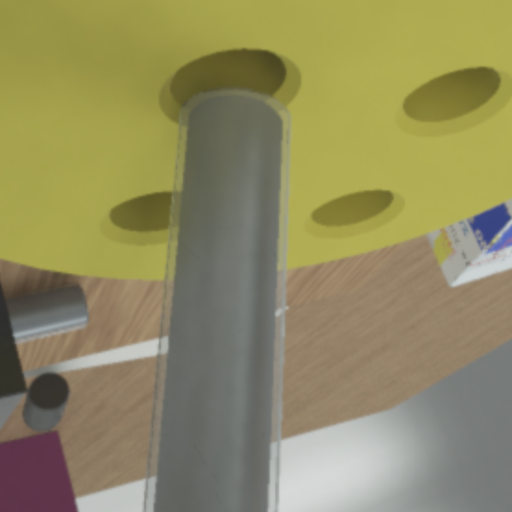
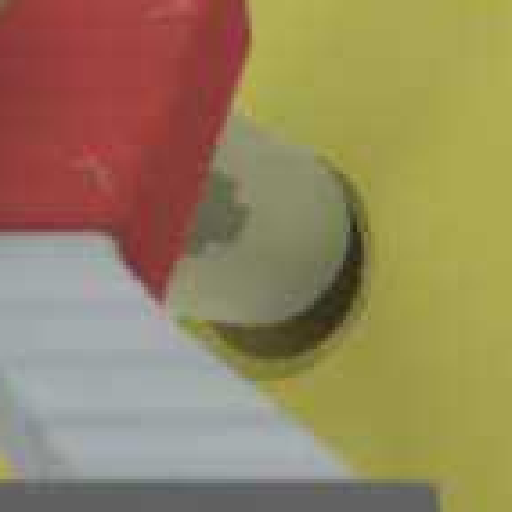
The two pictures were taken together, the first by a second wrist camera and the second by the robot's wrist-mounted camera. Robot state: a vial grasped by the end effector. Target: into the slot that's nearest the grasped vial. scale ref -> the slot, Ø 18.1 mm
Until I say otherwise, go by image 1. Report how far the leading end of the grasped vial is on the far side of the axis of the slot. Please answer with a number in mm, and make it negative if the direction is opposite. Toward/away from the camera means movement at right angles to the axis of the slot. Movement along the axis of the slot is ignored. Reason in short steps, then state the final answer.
Image 1: leading end at (236, 111), slot at (231, 92)
Image 2: leading end at (263, 233), slot at (269, 263)
Let g be the gap along the axis, d the offset away from image 1's camera, and s the offset to the right in image 1
s ≈ 0.1 mm
In image 1 it looks 3.2 mm out along the axis: 0.84 g + 0.54 d = 3.2
In image 2 it looks -2.7 mm across the axis (down is positive): -1.0 d + 0.03 s = -2.7
Solving: g = 2.1 mm, d = 2.7 mm
So: 2.7
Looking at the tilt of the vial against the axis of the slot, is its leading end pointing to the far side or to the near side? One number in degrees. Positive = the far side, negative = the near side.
-2
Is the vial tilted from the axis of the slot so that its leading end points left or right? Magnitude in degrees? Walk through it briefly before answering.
Leading end at (236, 111)
50 mm back along its center line: (215, 443)
If it were straight, that would be at (306, 429)
The difference has a component of 92.5 px left
At about 7.71 px/mm, that's 92.5 / 7.71 = 12.0 mm
Its rear end leans asin(12.0 / 50) = 14° that way, so its leading end points right
So: 14° right
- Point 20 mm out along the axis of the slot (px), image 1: (256, 206)
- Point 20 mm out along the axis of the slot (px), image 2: (165, 252)
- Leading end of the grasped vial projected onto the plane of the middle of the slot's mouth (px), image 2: (273, 234)
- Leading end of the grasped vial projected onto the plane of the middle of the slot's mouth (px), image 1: (234, 101)
